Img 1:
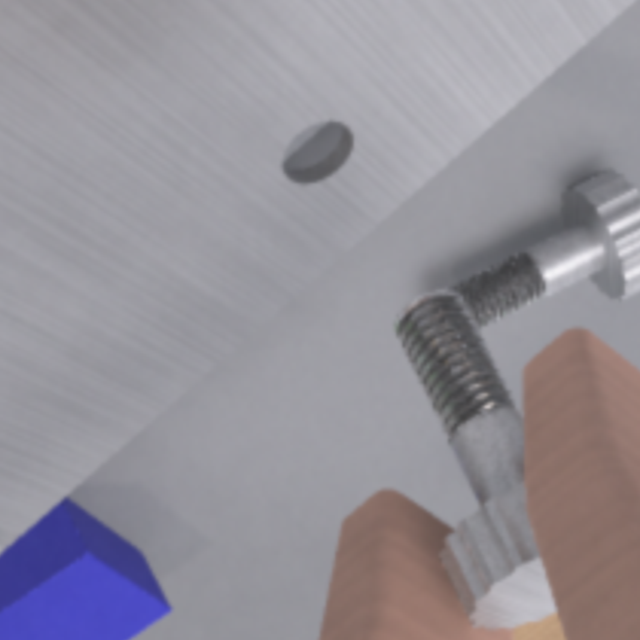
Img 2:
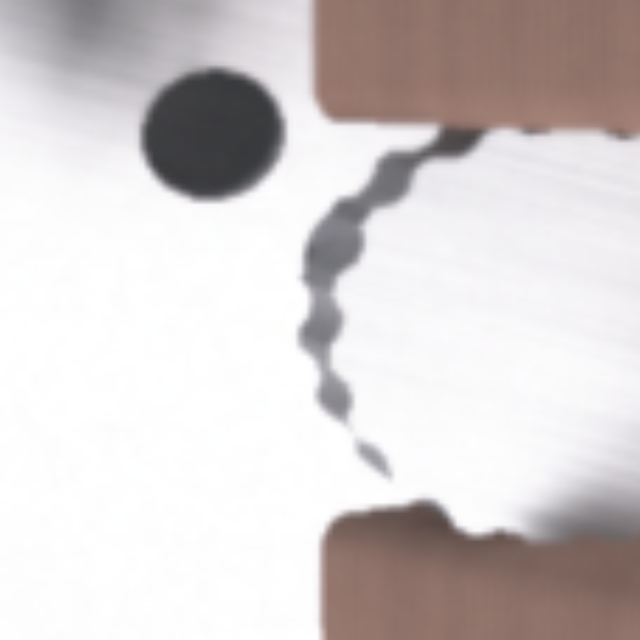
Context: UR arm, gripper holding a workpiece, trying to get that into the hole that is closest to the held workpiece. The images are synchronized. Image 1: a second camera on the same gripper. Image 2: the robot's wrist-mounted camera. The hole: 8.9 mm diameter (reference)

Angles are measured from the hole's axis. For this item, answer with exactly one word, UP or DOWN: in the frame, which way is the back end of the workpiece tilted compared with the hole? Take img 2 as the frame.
UP
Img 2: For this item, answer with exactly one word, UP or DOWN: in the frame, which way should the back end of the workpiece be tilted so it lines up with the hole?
DOWN
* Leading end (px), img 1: (427, 312)
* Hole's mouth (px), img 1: (318, 152)
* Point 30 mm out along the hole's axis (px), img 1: (448, 339)
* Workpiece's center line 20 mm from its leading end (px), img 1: (507, 473)
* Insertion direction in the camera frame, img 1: [-0.51, -0.74, 0.44]
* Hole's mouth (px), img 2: (212, 135)
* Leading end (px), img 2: (374, 261)
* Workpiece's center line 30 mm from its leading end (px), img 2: (546, 329)
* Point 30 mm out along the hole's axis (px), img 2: (330, 250)
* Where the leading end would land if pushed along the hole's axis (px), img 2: (259, 152)
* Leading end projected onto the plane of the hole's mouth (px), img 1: (306, 138)
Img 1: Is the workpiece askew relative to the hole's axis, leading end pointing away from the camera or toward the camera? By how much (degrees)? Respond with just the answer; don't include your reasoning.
Toward, 4°
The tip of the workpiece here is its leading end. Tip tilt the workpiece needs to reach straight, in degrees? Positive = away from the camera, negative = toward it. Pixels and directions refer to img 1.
+4°
